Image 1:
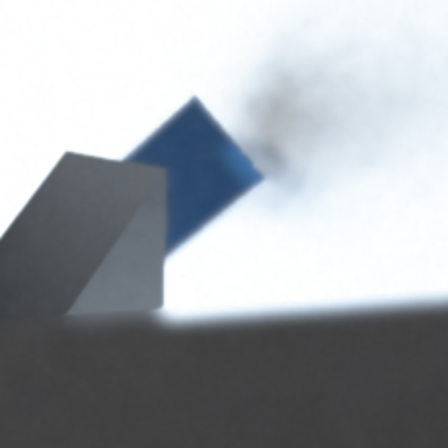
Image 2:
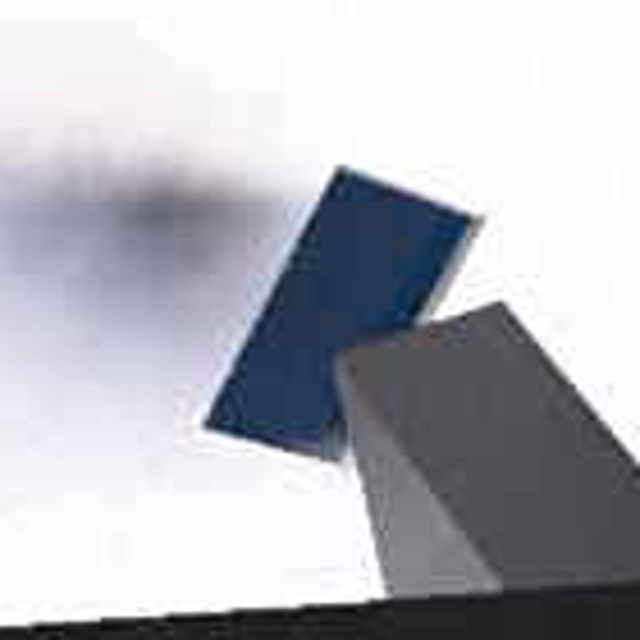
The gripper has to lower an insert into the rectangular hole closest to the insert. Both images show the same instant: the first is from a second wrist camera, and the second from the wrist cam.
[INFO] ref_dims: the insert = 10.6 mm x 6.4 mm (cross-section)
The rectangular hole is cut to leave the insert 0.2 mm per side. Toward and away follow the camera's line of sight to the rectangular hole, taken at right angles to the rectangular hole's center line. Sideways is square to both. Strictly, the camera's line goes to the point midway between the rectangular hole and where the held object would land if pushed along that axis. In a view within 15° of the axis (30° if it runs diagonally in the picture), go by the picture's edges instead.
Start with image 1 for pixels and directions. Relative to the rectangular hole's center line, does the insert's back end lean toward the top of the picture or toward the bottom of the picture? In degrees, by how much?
down, 9 deg

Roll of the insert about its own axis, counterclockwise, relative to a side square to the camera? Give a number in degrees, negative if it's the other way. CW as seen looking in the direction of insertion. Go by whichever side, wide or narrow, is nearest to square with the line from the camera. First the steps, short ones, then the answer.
Across its tip, its midline runs from (70, 220) to (168, 240)
Square to the camera, that would run from (75, 200) to (161, 260)
So it's rolled about 29° counterclockwise
So: 29

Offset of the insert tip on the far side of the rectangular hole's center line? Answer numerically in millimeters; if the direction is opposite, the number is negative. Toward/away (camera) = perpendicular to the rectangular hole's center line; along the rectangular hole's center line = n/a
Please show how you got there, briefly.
Image 1: tip at (118, 230), rectangular hole at (171, 185)
Image 2: tip at (438, 447), rectangular hole at (342, 327)
Let g be the gap along the axis, d the offset away from image 1's camera, and s the offset downward in image 1
s ≈ -0.1 mm
In image 1 it looks 4.1 mm out along the axis: 0.62 g + 0.78 d = 4.1
In image 2 it looks 5.3 mm out along the axis: 0.68 g - 0.28 d - 0.68 s = 5.3
Solving: g = 7.4 mm, d = -0.6 mm
So: -0.6

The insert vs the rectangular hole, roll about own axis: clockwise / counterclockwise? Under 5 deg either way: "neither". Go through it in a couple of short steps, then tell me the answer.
Across its tip, its midline runs from (70, 220) to (168, 240)
Matched to the rectangular hole, that would run from (81, 193) to (156, 266)
So it's rolled about 41° counterclockwise
So: counterclockwise
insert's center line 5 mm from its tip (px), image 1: (86, 276)
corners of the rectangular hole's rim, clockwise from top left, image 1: (87, 189), (191, 96), (262, 182), (153, 268)
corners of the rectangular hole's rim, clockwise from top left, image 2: (341, 172), (479, 221), (344, 471), (204, 434)
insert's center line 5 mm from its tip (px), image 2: (492, 518)
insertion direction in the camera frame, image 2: [-0.57, -0.62, 0.55]
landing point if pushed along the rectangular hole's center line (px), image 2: (336, 343)
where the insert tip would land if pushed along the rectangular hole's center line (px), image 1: (177, 178)

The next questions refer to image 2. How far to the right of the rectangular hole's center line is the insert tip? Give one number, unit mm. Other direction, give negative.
-0.6

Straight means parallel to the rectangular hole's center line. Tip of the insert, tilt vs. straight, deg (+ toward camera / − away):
-8°

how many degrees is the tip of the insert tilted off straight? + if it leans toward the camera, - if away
-8°
